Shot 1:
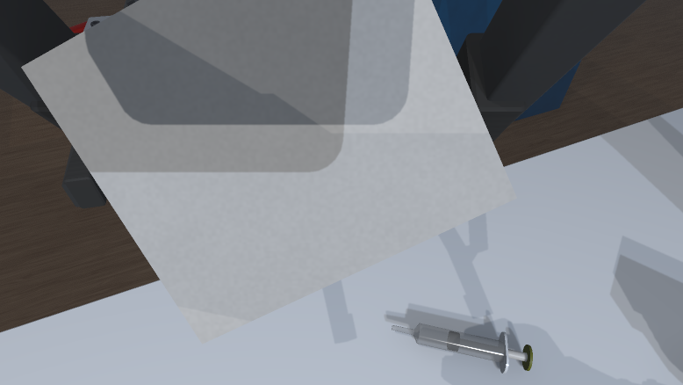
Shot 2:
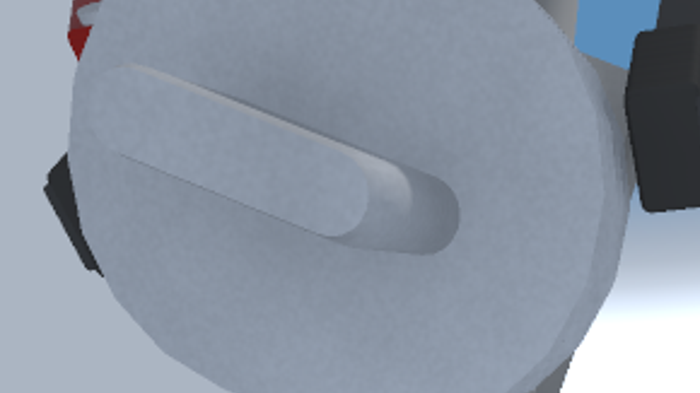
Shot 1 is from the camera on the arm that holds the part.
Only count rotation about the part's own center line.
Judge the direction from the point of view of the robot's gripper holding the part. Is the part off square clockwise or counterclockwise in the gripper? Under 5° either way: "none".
counterclockwise
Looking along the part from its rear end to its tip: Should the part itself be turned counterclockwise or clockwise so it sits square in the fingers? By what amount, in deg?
clockwise, 27°
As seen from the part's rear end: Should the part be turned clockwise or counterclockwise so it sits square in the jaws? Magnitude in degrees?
clockwise, 27°
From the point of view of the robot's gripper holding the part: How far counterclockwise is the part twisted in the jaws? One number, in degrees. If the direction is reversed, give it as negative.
+27
